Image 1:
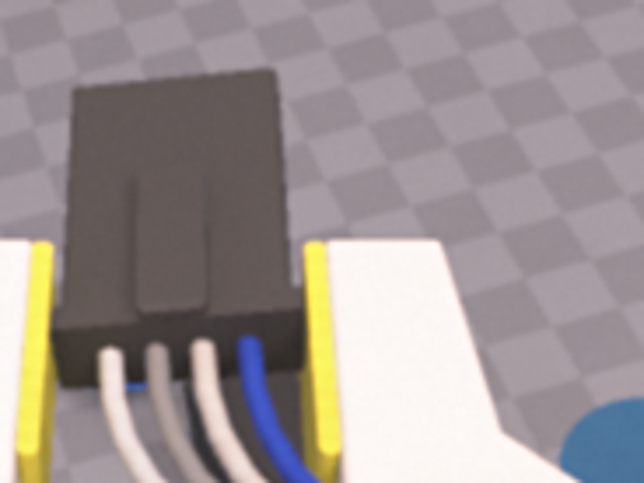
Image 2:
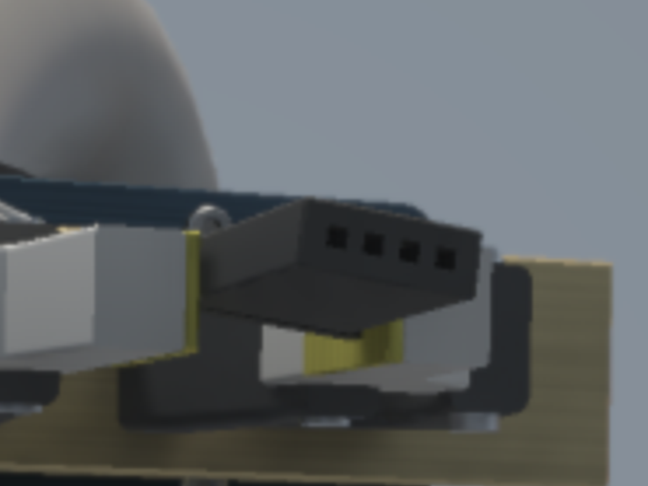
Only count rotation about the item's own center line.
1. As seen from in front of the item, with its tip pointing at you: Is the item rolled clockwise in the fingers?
Yes

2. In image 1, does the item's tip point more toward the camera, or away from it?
Away

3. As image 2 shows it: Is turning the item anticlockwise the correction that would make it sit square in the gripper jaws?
Yes
